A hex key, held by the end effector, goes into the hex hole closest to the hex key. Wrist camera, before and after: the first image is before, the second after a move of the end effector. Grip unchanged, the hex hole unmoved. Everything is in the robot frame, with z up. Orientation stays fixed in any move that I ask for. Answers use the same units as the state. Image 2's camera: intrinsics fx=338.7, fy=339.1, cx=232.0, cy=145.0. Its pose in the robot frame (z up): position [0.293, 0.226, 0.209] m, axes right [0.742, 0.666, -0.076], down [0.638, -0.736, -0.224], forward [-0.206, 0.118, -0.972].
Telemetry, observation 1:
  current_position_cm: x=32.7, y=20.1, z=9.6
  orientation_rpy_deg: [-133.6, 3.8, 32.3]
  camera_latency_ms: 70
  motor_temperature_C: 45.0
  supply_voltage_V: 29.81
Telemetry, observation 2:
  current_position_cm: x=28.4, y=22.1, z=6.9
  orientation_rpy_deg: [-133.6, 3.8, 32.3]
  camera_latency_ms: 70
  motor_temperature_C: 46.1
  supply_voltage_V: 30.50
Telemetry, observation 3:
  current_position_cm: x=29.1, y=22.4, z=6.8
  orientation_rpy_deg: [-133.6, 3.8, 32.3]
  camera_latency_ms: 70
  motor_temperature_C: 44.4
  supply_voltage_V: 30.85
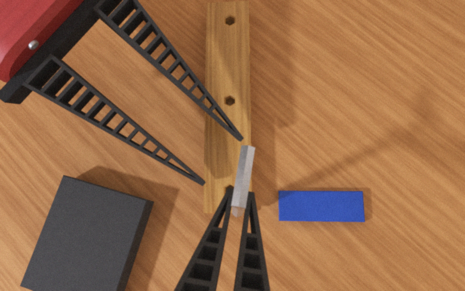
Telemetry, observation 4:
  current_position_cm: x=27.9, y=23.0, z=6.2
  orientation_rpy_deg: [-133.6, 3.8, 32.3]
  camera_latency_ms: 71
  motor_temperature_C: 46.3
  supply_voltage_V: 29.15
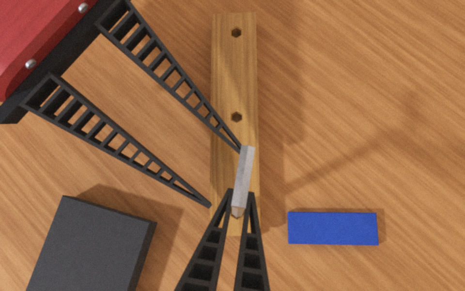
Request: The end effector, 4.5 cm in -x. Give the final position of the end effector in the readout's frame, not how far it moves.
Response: x=23.4, y=23.0, z=6.2
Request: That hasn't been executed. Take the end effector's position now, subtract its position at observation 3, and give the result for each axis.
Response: x=-1.2, y=0.6, z=-0.6
